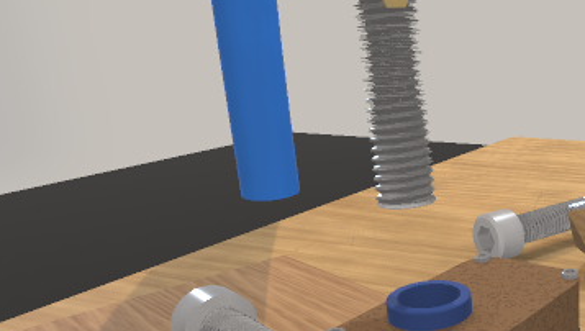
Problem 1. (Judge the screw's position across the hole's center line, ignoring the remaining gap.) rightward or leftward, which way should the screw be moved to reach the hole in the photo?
rightward
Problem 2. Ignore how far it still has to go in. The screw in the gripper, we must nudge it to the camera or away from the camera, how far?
To the camera, 13.5 mm.
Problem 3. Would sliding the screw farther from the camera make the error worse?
Yes
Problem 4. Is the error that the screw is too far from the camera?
Yes
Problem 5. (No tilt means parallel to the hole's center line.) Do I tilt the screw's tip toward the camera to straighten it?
No.
